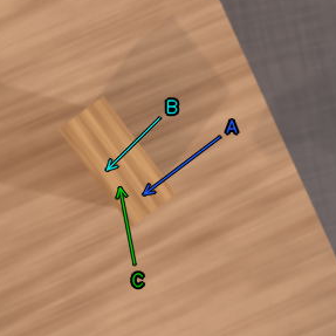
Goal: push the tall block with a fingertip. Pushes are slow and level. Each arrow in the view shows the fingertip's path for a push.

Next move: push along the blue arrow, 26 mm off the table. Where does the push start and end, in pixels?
From (219, 137) to (144, 194)

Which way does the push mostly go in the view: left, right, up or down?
left

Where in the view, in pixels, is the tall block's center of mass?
(115, 161)

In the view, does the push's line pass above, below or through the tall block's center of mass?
Below it

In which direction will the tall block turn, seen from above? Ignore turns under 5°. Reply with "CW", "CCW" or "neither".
CW
